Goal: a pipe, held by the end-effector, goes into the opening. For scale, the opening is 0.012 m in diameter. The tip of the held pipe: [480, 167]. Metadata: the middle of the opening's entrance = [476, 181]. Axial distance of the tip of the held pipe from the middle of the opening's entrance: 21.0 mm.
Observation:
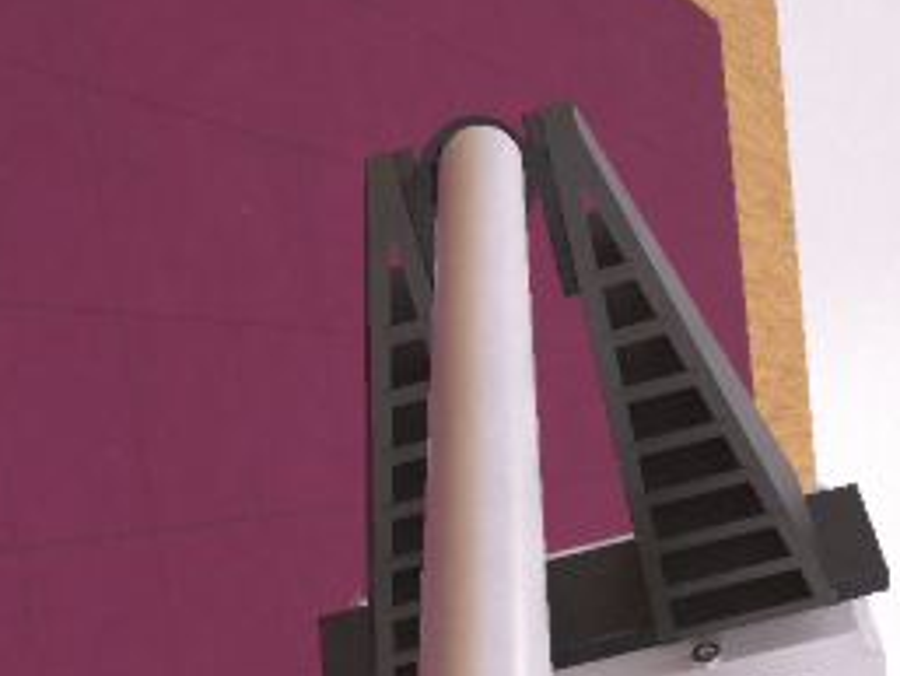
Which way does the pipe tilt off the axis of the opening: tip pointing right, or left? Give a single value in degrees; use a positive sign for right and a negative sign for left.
-1
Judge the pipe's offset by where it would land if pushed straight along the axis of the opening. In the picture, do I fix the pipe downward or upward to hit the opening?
Fix it downward in the picture.
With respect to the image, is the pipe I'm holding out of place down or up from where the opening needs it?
up
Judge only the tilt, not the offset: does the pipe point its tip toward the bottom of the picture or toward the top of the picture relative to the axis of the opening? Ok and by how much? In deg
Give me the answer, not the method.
up, 21°
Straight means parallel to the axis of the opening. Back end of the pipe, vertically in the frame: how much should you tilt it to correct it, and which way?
21°, up
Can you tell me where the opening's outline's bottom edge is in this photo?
[476, 234]
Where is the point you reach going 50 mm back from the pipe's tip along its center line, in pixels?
[482, 401]
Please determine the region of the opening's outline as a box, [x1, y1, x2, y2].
[427, 128, 525, 233]
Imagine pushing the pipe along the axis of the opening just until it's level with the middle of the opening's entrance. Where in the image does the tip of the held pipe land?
[482, 165]
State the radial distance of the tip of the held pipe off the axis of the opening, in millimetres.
2.0 mm
